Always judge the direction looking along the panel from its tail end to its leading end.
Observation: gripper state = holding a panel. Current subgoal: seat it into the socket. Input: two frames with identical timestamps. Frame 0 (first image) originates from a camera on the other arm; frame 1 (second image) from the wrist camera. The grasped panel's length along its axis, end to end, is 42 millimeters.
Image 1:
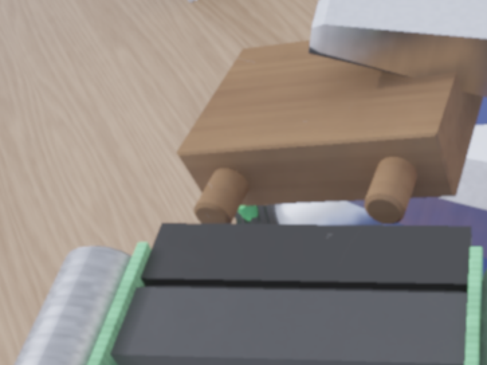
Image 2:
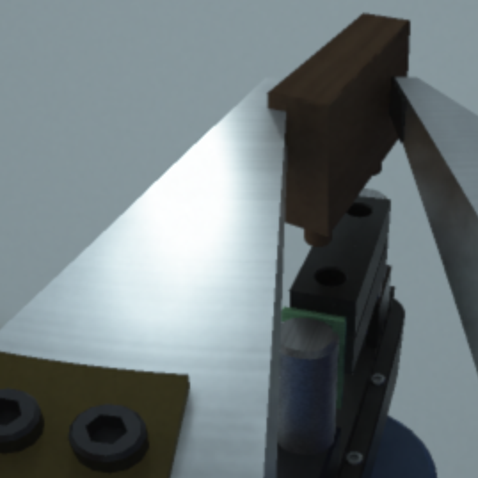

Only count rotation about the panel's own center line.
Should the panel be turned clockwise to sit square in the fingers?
no

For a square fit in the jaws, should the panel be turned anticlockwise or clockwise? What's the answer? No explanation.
anticlockwise

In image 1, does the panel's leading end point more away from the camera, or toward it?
toward
